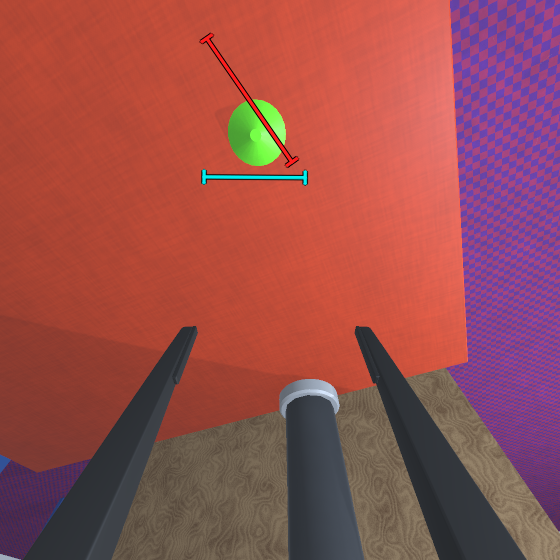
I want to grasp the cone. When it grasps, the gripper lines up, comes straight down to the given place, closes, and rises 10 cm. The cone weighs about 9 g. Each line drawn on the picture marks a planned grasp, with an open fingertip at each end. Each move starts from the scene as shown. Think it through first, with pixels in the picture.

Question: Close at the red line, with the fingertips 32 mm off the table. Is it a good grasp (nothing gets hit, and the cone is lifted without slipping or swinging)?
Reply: Open fingertips: (206, 38) and (291, 161)
Way in: clear.
Between the pads: nothing. They close 22 mm short of it.
Answer: No.

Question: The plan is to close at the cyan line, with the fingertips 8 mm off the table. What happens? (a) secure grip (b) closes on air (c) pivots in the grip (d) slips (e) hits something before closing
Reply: Open fingertips: (204, 176) and (305, 177)
Way in: clear.
Between the pads: nothing. They close 17 mm to the side of it.
Answer: b
